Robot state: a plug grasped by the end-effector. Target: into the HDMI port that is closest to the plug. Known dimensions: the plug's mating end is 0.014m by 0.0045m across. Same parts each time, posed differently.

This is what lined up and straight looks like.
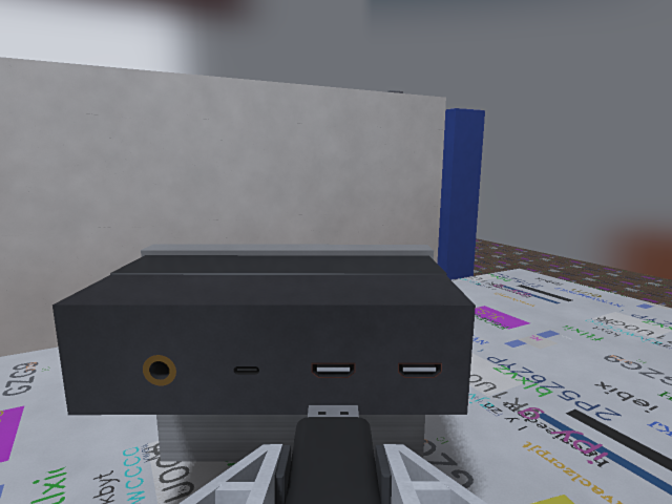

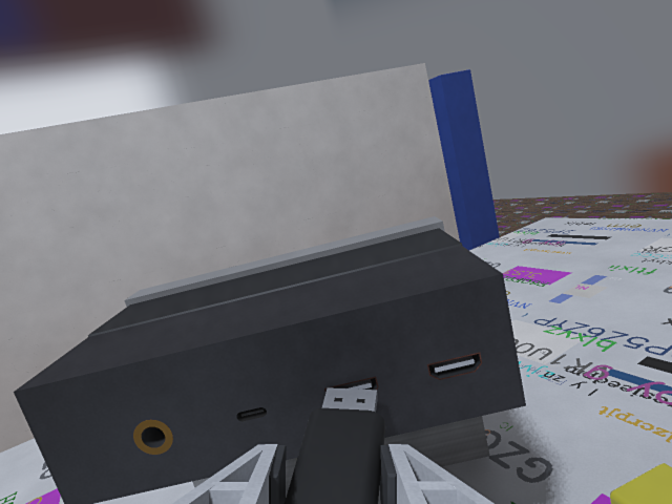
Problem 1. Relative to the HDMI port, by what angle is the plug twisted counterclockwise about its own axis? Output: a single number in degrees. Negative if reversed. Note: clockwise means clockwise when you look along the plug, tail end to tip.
-8
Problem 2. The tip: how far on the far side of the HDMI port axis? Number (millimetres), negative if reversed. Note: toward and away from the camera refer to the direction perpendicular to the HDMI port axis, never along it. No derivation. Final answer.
0.0
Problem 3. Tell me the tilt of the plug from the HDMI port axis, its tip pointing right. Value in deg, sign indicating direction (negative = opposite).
12
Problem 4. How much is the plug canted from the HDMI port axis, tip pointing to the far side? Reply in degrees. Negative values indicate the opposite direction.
-16
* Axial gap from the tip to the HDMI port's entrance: 1.7 mm
